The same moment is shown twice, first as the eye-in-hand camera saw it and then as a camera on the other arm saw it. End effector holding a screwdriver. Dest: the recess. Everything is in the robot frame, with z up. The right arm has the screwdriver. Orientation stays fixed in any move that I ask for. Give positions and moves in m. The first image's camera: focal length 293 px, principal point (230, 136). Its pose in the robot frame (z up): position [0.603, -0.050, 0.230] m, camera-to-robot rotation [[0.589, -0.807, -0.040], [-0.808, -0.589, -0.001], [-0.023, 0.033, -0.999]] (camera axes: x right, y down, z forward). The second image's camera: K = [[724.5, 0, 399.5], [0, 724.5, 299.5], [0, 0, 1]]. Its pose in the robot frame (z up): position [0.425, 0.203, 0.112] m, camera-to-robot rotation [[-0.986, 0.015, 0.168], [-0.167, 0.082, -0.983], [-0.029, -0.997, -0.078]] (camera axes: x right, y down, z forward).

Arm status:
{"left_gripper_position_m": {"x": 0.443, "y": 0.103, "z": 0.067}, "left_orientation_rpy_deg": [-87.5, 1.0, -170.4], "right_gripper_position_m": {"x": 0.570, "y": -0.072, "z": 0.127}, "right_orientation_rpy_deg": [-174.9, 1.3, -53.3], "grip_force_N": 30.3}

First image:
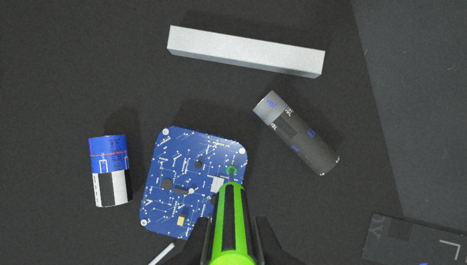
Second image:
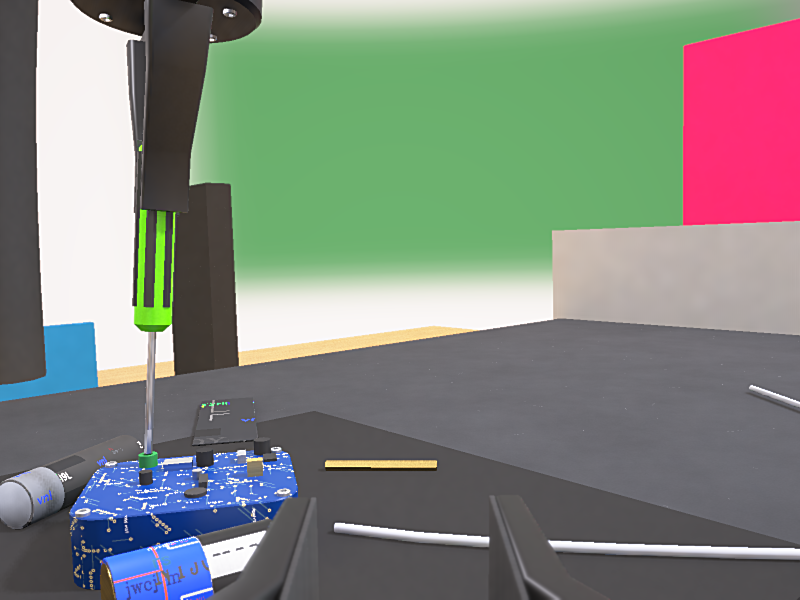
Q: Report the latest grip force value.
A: 30.3 N
